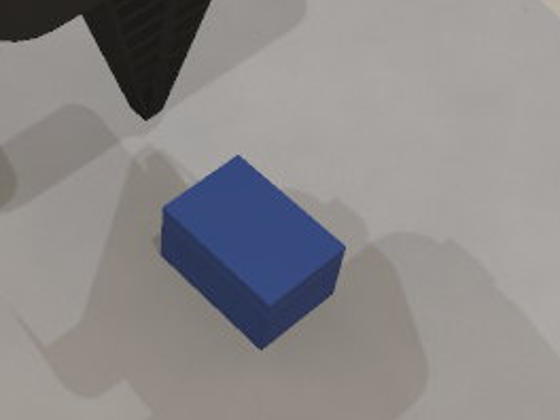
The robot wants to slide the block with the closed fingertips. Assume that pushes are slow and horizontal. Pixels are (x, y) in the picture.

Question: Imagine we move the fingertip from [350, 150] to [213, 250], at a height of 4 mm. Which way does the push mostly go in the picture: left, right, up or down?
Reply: left

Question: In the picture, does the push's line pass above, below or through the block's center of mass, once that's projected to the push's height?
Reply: Above it

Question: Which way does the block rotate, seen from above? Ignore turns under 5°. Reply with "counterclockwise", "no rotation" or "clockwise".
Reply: counterclockwise
